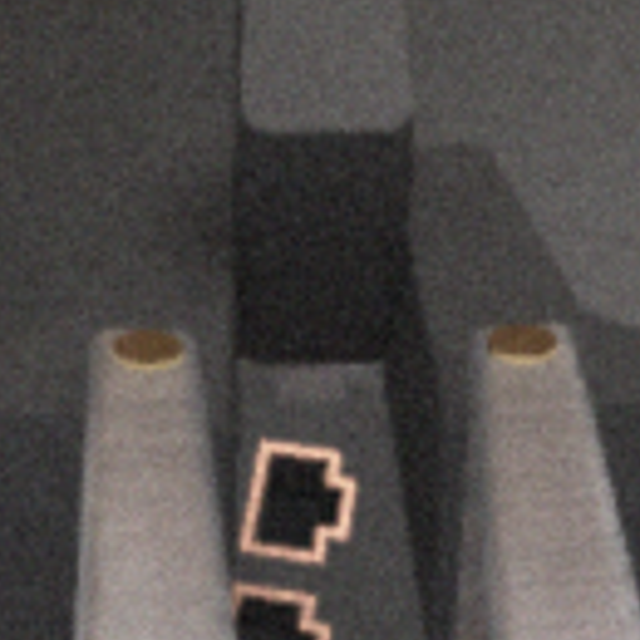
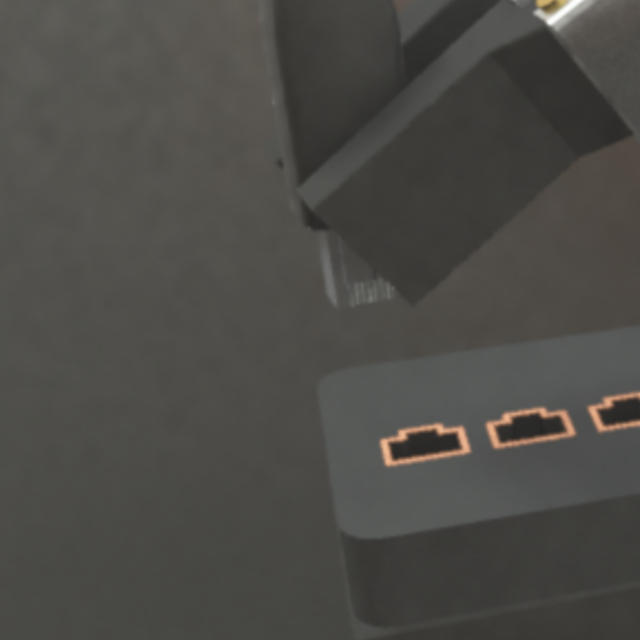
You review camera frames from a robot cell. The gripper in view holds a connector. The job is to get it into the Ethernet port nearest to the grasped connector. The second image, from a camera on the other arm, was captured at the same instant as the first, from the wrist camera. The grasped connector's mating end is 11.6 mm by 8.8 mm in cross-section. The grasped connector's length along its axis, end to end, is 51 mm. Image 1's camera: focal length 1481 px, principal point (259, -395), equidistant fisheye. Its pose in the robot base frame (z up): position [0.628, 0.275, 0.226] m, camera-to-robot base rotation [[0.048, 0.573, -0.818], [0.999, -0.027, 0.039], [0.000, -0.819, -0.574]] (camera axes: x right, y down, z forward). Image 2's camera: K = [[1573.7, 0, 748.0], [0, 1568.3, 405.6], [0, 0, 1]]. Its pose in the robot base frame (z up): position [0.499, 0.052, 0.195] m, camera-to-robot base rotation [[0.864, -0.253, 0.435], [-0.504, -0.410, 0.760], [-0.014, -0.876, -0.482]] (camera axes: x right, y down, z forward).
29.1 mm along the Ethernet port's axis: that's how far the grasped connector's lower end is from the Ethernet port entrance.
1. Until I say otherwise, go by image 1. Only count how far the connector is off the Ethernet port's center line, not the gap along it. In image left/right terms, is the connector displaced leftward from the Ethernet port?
No

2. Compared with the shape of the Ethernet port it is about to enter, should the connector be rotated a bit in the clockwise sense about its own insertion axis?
Yes

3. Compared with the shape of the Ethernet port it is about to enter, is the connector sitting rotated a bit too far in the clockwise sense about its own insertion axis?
No

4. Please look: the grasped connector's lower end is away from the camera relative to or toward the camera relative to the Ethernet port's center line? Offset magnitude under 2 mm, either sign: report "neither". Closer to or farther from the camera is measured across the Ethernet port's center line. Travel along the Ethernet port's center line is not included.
away

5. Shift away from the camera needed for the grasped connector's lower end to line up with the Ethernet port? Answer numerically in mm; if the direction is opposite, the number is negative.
-6
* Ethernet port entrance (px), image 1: (291, 501)
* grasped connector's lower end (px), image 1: (308, 350)
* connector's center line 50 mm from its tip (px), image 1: (323, 49)
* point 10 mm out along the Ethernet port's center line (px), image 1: (292, 470)
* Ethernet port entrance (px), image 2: (425, 446)
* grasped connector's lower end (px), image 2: (368, 296)
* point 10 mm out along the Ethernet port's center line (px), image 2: (418, 395)
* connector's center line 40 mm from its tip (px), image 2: (333, 53)
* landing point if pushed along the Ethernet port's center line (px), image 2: (390, 451)
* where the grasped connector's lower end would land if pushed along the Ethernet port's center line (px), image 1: (301, 456)

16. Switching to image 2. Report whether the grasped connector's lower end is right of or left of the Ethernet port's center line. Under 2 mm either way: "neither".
left

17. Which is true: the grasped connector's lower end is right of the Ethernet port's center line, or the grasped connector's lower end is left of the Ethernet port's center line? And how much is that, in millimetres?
left, 6 mm
